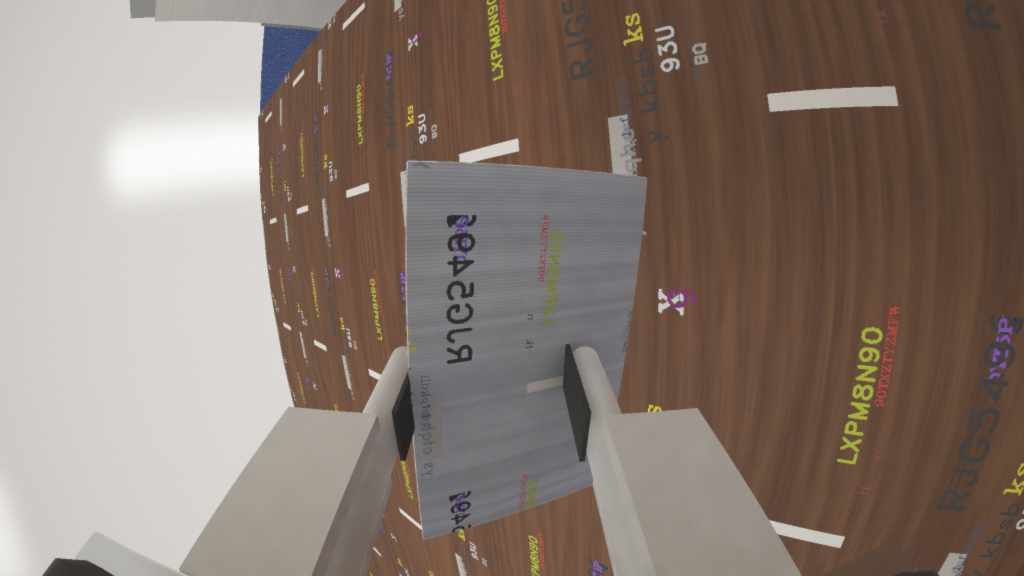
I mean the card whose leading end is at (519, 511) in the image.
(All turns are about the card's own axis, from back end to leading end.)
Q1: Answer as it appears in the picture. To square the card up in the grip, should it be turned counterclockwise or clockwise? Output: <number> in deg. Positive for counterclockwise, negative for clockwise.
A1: -27
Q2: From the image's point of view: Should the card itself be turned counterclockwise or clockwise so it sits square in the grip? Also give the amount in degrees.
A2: 27 degrees clockwise
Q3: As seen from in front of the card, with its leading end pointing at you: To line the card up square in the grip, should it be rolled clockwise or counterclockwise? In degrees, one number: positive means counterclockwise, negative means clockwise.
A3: 27
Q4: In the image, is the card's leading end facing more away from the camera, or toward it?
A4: away
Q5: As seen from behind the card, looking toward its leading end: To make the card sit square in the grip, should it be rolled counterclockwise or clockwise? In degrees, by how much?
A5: 27 degrees clockwise
